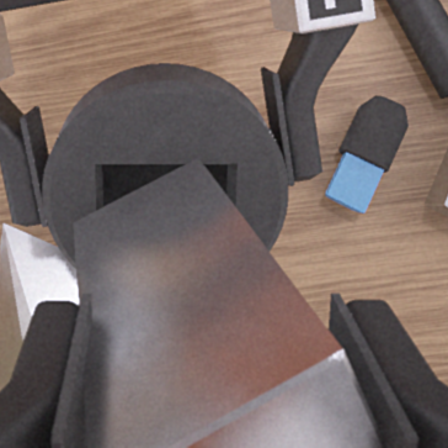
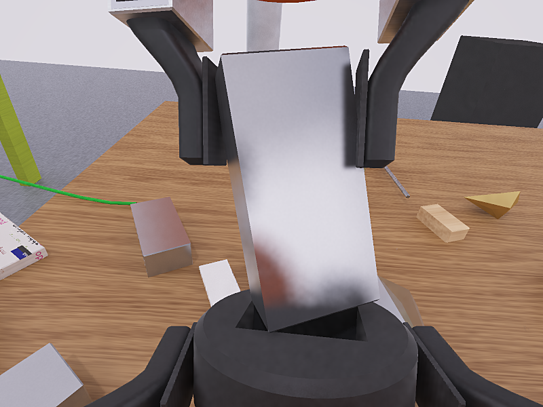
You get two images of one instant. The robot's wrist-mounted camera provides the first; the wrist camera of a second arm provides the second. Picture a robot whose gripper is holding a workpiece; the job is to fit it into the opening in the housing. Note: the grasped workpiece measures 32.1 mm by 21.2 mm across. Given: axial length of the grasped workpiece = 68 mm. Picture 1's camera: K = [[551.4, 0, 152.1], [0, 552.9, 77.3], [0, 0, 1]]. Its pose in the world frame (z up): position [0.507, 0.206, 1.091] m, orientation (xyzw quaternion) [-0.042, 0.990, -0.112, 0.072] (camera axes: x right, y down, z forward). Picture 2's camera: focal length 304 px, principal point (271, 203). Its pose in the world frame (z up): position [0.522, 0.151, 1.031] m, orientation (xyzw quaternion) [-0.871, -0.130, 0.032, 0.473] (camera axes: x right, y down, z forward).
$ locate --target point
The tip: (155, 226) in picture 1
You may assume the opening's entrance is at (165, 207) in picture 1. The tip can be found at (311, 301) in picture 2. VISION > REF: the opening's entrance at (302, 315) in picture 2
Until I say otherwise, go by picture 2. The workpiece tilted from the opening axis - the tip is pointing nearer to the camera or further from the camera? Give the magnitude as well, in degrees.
5° further
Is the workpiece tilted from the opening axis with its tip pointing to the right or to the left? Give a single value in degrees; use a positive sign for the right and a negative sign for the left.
10
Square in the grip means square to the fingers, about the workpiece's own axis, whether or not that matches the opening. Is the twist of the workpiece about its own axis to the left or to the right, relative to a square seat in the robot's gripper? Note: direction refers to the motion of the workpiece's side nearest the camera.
right
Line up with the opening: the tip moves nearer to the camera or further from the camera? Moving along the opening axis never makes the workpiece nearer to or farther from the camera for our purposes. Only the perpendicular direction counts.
nearer
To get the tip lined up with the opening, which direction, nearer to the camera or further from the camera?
nearer
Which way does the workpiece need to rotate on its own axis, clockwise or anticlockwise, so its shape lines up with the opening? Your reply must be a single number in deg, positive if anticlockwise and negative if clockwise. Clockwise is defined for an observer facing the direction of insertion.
-25
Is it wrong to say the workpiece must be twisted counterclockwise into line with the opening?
Yes
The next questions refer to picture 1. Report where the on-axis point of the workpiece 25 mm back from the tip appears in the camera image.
(177, 285)
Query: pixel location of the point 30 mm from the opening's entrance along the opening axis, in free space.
(168, 287)
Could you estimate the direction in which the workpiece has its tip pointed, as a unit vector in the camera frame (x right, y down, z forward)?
[-0.17, -0.19, 0.97]
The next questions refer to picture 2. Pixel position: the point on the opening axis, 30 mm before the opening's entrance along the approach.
(305, 211)
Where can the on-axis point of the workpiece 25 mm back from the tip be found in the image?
(299, 219)
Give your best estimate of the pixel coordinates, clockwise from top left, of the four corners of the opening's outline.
(254, 296), (357, 305), (368, 341), (235, 327)
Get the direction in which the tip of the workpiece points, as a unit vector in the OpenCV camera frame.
[0.16, 0.98, 0.12]
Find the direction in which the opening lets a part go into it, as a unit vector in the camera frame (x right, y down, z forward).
[-0.03, 1.00, 0.06]
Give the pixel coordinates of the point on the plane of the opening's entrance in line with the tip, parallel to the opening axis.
(311, 311)
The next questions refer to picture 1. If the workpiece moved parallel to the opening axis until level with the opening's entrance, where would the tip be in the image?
(155, 219)
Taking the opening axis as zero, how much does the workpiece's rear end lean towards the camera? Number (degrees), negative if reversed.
5
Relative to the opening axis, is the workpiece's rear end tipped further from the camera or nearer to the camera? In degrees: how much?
5° nearer
